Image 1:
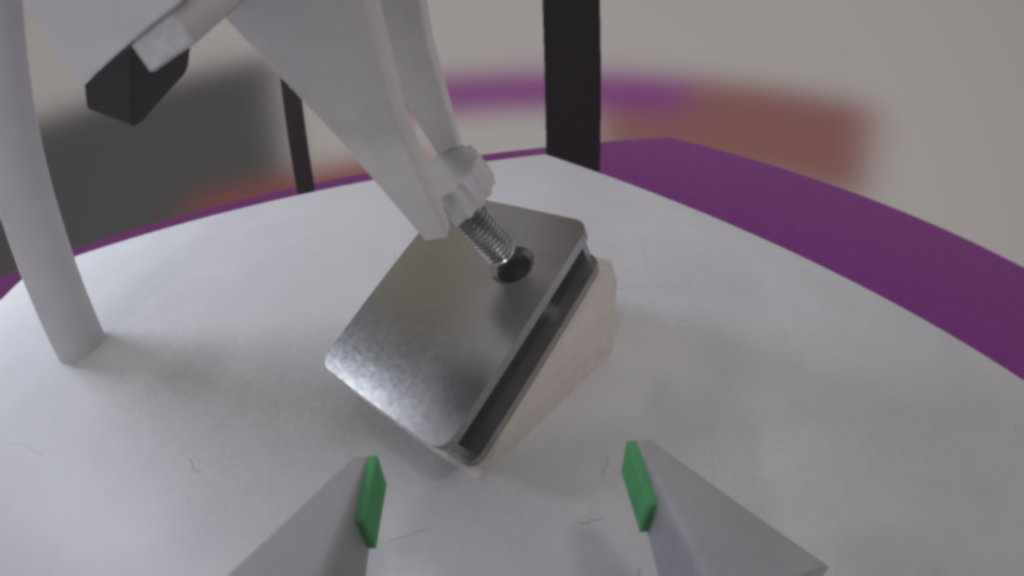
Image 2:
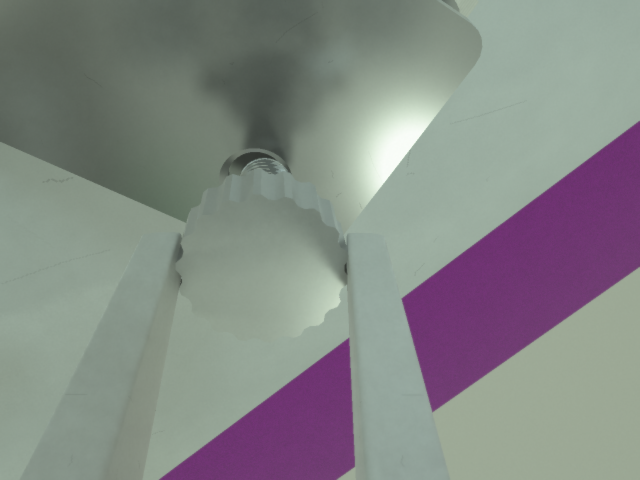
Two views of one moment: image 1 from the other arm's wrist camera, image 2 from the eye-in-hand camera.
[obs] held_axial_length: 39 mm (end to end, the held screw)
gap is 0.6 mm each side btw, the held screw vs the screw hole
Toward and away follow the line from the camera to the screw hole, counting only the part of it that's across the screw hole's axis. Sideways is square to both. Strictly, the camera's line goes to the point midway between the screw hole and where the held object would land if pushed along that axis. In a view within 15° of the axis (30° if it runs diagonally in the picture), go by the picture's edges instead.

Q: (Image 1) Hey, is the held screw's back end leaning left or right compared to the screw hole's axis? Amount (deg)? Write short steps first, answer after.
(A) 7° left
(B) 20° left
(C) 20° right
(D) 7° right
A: Tip at (501, 253)
30 mm back along its center line: (454, 196)
If it were straight, that would be at (466, 194)
The difference has a component of 11.0 px left
At about 3.14 px/mm, that's 11.0 / 3.14 = 3.5 mm
Its back end leans asin(3.5 / 30) = 7° that way, so its tip points right
Answer: A
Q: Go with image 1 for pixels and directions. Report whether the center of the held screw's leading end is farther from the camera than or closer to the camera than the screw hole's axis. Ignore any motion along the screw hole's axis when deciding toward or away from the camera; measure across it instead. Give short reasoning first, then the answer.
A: Image 1: tip at (501, 253), screw hole at (511, 264)
Image 2: tip at (264, 181), screw hole at (255, 181)
Let g be the gap along the axis, d the offset away from image 1's camera, and s the offset to the right in image 1
s ≈ -1.1 mm
In image 1 it looks 5.3 mm out along the axis: 0.7 g + 0.71 d = 5.3
In image 2 it looks 0.0 mm out along the axis: 0.52 g - 0.48 d + 0.7 s = 0.0
Solving: g = 4.4 mm, d = 3.1 mm
Answer: Farther
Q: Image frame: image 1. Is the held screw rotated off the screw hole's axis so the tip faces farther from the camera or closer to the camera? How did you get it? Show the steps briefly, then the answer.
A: If it were straight, the held screw would be seen about 46° from end-on
It's seen about 53° from end-on
Its back end leans 53 - 46 = 7° farther from the camera, so its tip points closer to the camera
Answer: Closer
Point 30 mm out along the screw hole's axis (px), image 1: (478, 207)
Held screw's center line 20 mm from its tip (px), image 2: (264, 221)
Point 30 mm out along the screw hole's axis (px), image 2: (247, 262)
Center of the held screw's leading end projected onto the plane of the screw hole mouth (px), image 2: (265, 171)
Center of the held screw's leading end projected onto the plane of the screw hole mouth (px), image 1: (505, 260)
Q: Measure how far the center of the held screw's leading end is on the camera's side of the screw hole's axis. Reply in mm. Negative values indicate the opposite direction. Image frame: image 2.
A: 2.7
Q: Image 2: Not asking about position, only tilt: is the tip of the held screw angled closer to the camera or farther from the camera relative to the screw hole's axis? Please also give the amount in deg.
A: 9° farther
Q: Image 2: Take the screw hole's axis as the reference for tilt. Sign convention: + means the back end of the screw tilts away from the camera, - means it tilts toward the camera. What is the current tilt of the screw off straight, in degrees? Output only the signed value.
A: -9
